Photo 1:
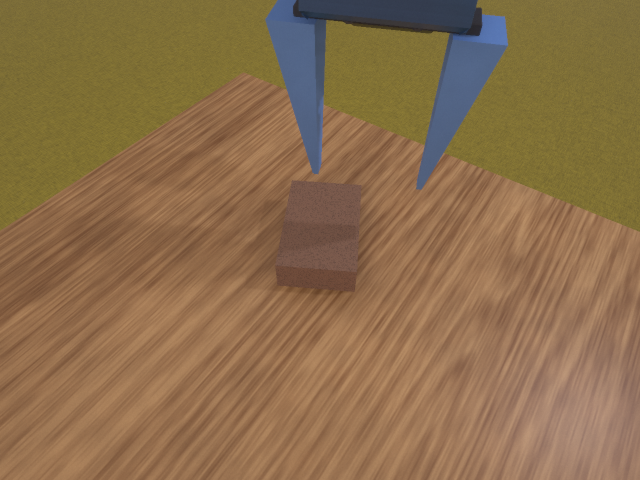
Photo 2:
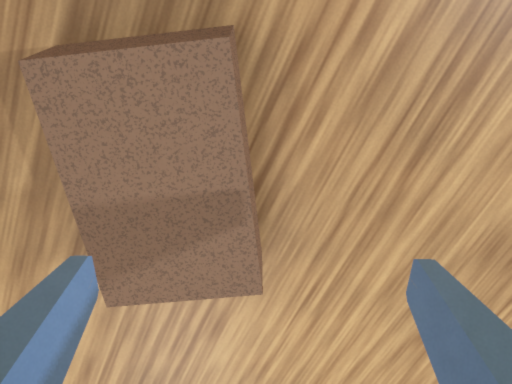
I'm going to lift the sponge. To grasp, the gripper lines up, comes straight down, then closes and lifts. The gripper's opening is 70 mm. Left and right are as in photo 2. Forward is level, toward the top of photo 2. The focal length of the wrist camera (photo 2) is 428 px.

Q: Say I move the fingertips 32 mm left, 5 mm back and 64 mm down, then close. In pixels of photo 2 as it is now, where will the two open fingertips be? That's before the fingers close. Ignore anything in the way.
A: [69, 171] and [263, 173]

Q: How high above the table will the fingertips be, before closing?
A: 11 mm

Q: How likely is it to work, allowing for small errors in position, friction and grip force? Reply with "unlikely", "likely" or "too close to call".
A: likely

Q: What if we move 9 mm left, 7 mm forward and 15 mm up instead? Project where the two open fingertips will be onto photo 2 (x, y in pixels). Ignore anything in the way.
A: [11, 293] and [391, 297]

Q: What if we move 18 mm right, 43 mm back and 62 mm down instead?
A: [212, 260] and [388, 261]

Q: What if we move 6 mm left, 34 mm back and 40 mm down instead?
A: [134, 279] and [338, 281]

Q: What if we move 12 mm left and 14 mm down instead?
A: [66, 237] and [344, 239]
